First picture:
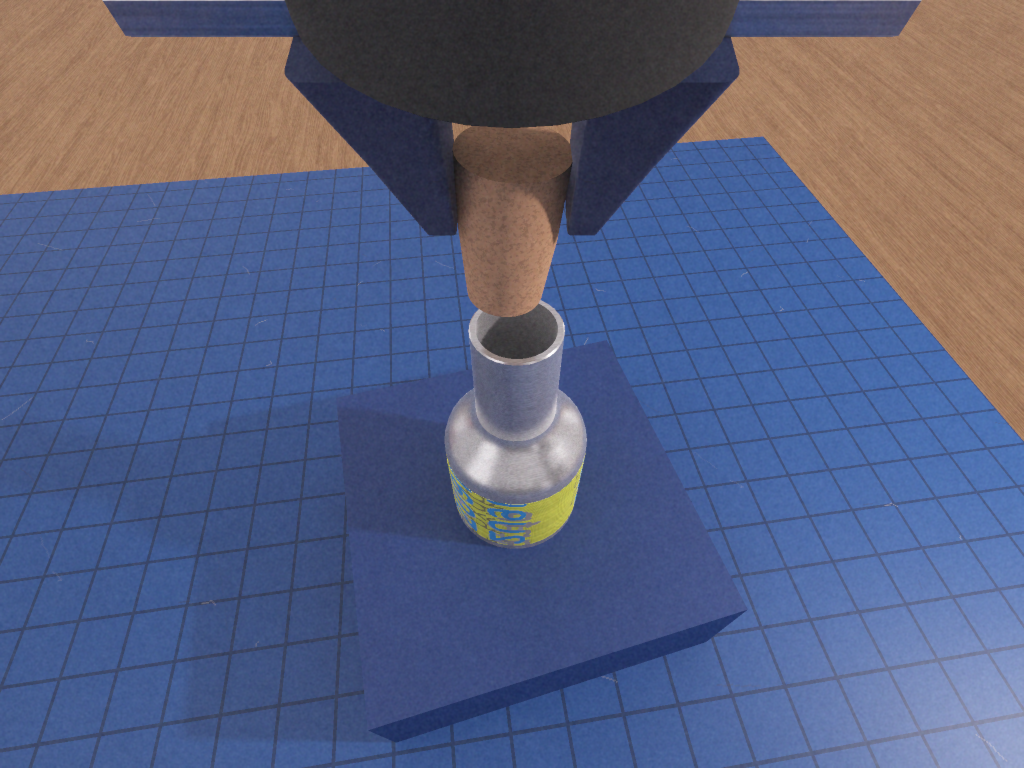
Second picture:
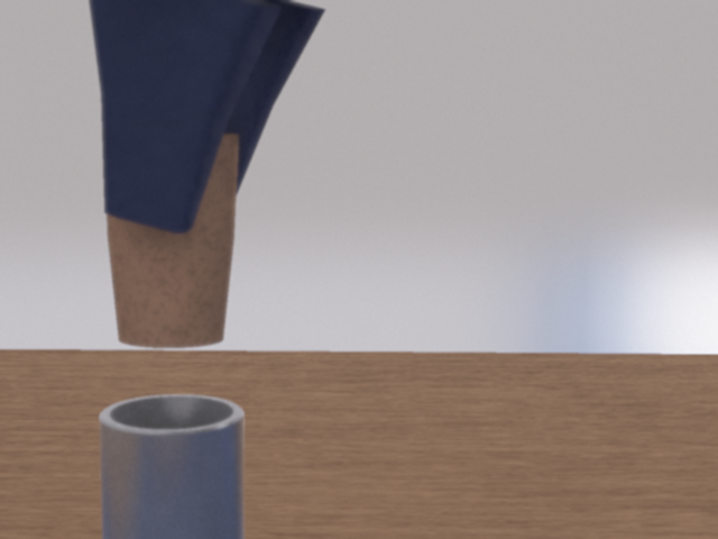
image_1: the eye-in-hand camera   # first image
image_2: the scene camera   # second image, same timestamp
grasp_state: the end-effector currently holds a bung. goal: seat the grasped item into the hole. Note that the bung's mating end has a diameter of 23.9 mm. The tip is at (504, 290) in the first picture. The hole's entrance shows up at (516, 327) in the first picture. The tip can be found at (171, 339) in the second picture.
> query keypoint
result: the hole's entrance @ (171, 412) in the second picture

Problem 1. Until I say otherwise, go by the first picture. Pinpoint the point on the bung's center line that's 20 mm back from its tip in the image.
(508, 227)
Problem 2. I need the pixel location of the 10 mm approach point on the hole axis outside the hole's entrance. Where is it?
(516, 302)
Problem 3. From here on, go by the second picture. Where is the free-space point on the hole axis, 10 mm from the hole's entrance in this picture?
(171, 362)
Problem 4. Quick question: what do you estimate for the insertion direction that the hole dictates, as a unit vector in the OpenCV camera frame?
[-0.01, 0.99, 0.17]
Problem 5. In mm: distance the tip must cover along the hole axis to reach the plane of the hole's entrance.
15.4 mm
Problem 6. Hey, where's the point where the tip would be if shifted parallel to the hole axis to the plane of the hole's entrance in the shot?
(172, 417)
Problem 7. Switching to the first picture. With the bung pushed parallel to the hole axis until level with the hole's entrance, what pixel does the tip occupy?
(505, 330)
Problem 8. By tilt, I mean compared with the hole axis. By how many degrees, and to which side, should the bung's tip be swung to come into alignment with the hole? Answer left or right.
3 degrees, right
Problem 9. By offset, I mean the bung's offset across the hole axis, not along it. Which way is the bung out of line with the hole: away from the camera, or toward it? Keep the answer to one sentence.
It is out of line toward the camera.
